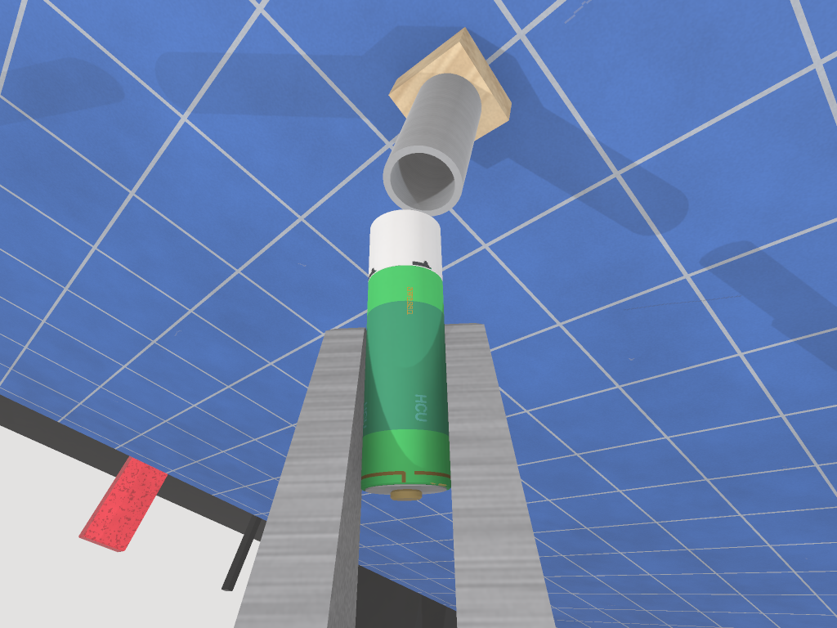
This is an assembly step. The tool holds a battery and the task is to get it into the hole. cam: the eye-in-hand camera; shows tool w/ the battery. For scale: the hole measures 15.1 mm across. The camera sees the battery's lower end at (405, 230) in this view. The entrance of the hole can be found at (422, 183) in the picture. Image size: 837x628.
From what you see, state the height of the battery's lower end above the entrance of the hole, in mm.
17.6 mm

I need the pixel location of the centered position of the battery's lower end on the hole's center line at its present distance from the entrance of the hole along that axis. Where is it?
(405, 231)

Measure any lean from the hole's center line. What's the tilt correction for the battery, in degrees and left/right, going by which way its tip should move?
16° right

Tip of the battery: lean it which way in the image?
Right

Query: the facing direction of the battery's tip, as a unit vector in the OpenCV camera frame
[-0.01, -0.90, 0.44]

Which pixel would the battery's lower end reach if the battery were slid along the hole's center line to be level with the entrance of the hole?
(422, 182)

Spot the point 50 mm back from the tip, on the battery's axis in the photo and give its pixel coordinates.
(406, 490)

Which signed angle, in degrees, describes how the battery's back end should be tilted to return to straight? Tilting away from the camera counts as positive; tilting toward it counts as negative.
-12°

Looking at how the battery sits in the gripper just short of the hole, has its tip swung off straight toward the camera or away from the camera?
Its tip has swung 12° toward the camera.

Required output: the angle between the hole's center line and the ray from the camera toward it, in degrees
35°

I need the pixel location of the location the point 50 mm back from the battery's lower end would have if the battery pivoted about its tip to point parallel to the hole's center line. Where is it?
(326, 458)

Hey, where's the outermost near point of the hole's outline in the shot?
(431, 155)

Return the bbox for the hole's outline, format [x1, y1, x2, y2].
[390, 153, 455, 210]
